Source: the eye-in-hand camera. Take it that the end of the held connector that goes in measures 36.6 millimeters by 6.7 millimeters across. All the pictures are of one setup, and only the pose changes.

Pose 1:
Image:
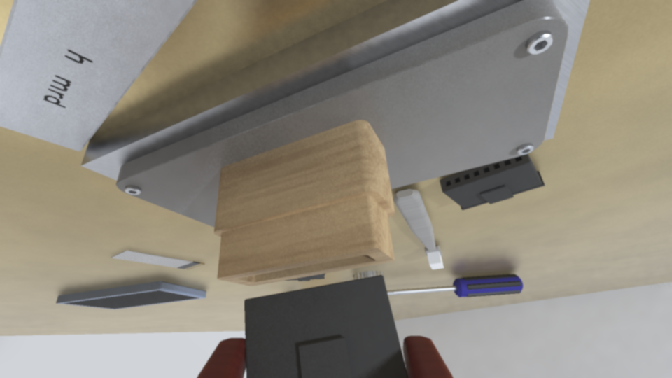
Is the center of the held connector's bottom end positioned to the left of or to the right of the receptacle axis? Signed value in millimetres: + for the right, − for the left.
+3.0

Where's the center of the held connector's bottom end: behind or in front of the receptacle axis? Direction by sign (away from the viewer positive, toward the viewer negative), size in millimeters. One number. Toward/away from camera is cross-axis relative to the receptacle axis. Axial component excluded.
+6.4

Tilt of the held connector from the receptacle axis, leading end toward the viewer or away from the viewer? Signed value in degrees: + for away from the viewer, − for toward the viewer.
+3.6

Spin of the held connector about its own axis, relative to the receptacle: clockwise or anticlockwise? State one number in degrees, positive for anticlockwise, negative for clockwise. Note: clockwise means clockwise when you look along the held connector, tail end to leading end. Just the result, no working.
-24.9

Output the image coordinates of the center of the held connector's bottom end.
(315, 289)

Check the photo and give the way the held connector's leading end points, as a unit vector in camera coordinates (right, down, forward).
[-0.17, -0.85, 0.49]

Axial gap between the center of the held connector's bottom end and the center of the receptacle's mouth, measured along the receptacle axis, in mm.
3.9 mm

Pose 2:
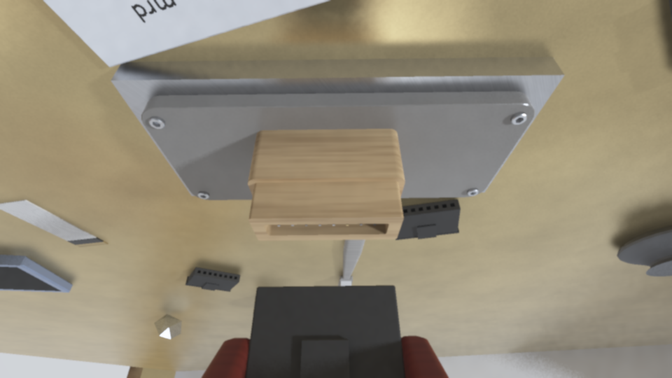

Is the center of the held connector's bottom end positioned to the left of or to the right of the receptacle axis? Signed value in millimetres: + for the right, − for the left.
0.0

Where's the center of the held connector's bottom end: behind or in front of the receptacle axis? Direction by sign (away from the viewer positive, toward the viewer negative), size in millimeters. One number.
0.0

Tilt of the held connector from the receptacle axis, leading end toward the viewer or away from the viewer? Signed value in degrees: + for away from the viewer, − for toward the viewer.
0.0

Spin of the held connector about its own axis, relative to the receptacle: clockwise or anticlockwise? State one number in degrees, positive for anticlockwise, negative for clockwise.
0.0

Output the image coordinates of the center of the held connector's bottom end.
(326, 289)

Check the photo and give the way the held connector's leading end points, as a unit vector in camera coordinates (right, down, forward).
[-0.01, -0.83, 0.56]

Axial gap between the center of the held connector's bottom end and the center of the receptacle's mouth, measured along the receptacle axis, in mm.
18.1 mm

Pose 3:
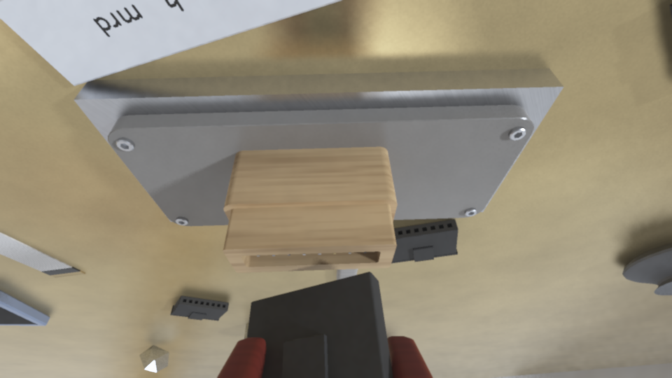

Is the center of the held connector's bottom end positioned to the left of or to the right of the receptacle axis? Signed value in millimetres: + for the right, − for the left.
+0.4

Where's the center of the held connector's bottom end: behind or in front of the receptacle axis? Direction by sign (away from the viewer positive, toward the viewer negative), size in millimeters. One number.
+6.4

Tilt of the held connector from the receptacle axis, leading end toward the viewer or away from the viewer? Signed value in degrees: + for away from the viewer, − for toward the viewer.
+3.4

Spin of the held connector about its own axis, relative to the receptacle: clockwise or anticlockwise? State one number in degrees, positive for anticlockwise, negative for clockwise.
+24.3

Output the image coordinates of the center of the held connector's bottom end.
(312, 291)

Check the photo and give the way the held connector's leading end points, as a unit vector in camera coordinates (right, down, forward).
[-0.05, -0.75, 0.65]

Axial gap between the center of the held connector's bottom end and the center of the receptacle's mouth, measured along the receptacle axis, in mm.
6.5 mm

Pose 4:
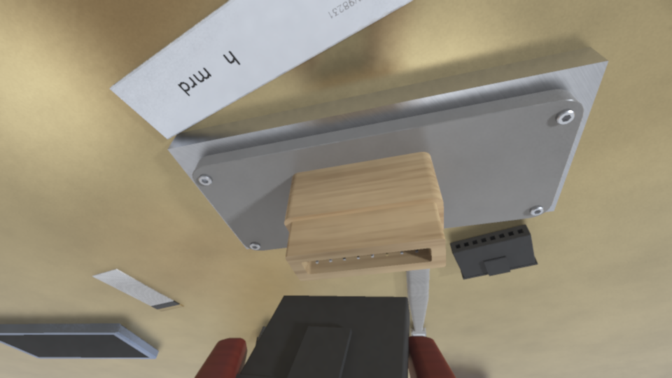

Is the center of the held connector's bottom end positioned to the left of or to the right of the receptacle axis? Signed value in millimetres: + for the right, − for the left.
-6.4

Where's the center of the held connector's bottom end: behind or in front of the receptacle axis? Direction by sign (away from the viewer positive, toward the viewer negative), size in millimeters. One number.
+8.0

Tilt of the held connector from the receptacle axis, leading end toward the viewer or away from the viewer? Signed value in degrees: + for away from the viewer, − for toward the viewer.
+23.8

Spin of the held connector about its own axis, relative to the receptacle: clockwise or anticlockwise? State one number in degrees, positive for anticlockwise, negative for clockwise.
-0.4

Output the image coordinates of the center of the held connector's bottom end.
(344, 304)

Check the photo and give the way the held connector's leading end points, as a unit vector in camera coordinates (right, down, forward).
[0.23, -0.37, 0.90]

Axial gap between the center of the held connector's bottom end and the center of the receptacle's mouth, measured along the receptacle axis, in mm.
9.1 mm

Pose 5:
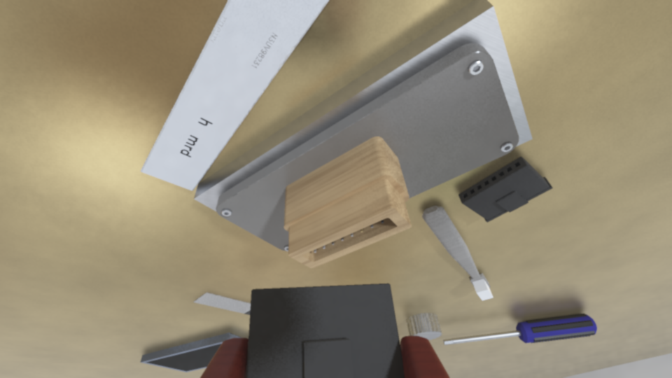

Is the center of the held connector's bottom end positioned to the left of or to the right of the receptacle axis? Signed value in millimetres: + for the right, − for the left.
-9.0

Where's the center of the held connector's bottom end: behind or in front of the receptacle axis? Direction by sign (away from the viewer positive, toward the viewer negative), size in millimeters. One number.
-16.6

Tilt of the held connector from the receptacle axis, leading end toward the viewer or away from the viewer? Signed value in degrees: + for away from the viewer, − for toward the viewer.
-9.6

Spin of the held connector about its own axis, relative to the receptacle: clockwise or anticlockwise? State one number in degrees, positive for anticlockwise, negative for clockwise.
-42.4

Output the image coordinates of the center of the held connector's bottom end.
(322, 289)

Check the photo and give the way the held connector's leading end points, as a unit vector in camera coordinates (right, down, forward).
[-0.08, -0.85, 0.52]

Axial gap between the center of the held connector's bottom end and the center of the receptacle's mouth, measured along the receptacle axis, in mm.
24.2 mm

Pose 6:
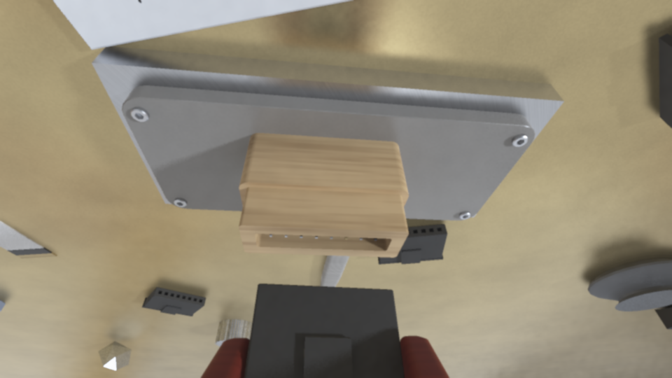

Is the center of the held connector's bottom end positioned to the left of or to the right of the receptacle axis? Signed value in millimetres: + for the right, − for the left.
+0.6

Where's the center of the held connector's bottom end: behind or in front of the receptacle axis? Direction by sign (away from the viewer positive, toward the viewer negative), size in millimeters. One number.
+7.9

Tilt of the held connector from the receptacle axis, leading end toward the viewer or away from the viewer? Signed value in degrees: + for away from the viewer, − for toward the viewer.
+1.0

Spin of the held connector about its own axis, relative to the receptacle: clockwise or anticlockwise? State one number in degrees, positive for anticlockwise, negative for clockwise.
-2.8

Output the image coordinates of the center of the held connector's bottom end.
(326, 290)

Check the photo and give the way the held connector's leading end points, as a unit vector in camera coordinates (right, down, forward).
[-0.02, -0.77, 0.64]

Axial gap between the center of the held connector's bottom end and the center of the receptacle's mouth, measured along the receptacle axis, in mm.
10.5 mm

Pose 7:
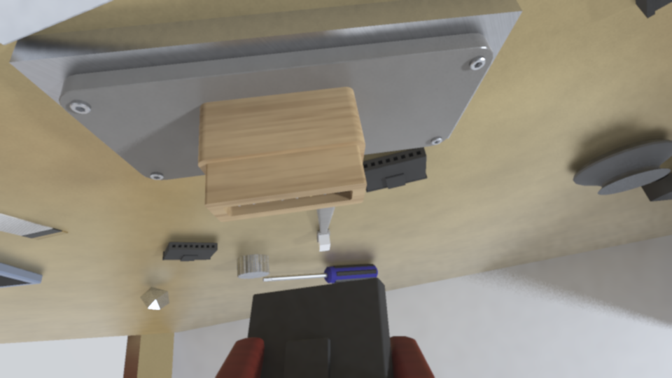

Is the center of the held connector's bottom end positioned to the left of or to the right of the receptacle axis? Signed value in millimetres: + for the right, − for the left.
+4.7

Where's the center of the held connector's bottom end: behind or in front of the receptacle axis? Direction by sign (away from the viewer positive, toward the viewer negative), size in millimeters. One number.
+3.2

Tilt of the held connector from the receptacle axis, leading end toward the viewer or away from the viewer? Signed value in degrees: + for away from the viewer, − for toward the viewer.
+9.1

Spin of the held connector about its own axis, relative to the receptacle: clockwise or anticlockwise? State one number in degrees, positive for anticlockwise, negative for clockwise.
+21.3

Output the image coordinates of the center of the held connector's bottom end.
(316, 289)

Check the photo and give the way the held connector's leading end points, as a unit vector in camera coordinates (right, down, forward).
[-0.01, -0.83, 0.56]

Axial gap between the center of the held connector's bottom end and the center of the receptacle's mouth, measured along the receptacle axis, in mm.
24.7 mm

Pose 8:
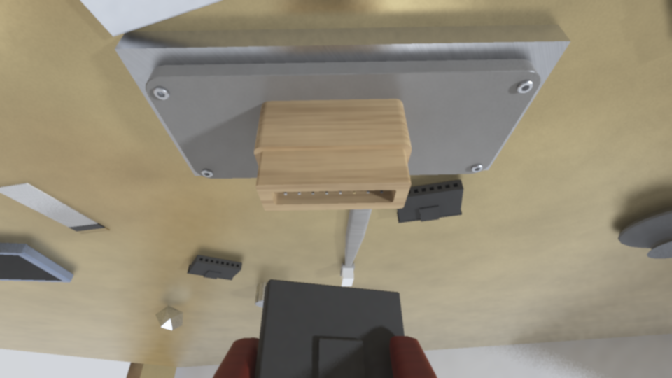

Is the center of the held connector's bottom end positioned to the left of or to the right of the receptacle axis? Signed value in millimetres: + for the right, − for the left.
-0.2

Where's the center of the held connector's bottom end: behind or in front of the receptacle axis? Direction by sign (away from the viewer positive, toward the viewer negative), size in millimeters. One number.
+5.5

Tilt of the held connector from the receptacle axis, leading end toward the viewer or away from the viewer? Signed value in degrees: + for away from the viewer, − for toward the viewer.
+0.4

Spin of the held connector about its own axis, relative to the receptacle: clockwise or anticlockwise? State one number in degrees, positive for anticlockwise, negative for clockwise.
-19.9

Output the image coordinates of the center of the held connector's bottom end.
(334, 289)

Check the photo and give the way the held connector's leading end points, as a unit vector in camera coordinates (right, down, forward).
[-0.01, -0.83, 0.56]

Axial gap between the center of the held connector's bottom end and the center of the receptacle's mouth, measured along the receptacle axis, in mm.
26.0 mm
